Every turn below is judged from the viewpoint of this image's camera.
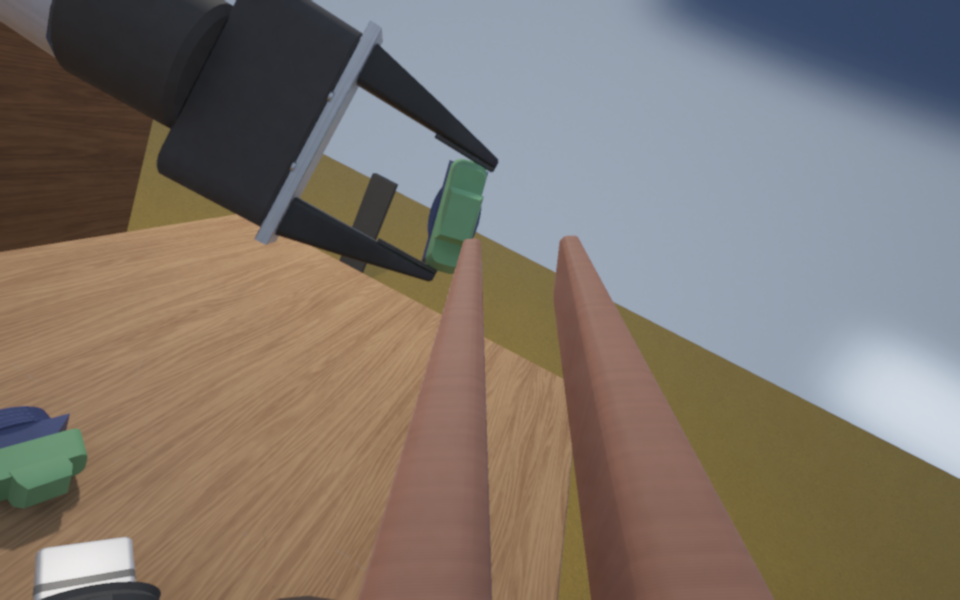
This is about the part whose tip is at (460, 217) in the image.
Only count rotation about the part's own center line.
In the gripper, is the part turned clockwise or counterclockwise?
Counterclockwise
